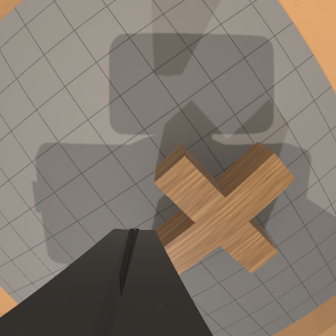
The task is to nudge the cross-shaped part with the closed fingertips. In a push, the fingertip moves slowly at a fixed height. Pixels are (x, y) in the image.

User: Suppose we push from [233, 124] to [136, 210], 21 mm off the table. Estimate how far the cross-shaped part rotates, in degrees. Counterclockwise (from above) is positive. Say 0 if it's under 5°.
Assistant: 46
